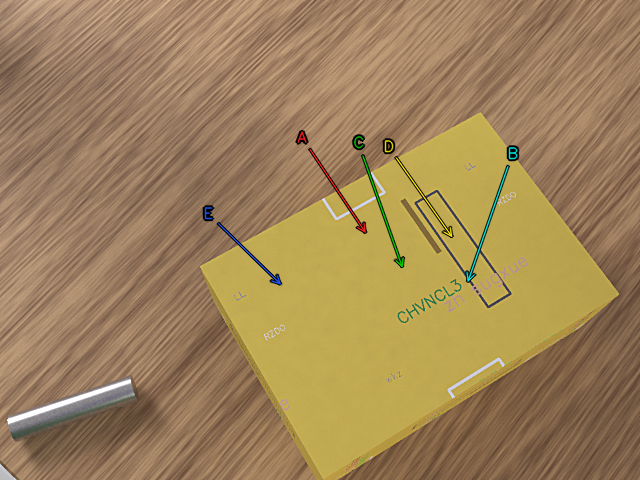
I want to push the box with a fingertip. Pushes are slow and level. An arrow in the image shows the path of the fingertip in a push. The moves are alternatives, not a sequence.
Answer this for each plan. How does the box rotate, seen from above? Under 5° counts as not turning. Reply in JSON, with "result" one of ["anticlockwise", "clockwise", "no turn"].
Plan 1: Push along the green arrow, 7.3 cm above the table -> {"result": "no turn"}
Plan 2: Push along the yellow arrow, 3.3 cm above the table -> {"result": "clockwise"}
